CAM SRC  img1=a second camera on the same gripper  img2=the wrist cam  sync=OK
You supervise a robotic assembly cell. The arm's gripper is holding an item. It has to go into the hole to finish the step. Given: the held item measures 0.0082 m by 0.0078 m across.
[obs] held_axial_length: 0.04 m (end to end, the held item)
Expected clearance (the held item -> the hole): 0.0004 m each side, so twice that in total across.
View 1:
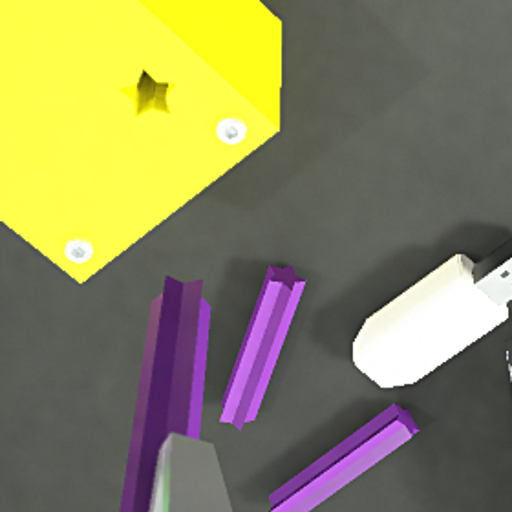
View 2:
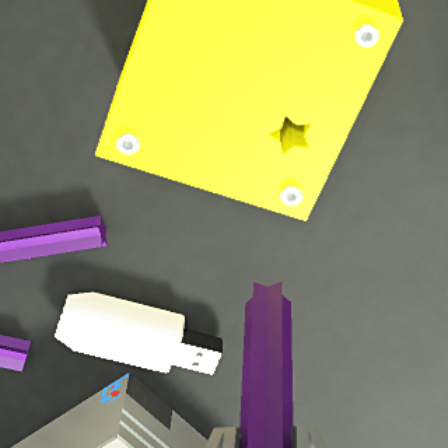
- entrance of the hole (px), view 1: (148, 94)
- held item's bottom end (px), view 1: (182, 296)
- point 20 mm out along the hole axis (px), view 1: (134, 166)
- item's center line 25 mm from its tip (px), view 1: (165, 436)
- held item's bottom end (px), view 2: (268, 297)
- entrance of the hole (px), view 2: (291, 135)
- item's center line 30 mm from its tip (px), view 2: (266, 427)
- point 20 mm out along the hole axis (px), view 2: (292, 188)
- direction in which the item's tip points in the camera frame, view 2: [-0.07, -0.45, 0.89]
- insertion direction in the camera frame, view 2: [-0.07, -0.45, 0.89]
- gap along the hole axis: 37.9 mm
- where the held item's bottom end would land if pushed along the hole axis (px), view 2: (270, 180)
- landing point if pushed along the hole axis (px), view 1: (200, 141)
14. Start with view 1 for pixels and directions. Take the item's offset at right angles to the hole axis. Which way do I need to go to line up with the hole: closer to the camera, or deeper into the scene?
Closer to the camera.
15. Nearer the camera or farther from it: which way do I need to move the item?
Nearer the camera.
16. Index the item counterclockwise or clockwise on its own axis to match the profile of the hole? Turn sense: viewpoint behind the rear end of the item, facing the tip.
clockwise
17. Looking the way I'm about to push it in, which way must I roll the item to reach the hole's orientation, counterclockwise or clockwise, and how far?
Clockwise, 22°.
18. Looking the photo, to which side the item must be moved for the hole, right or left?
Left
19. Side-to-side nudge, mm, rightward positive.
-9.4 mm
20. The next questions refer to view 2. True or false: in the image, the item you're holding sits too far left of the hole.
True
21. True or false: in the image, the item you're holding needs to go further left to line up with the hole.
False
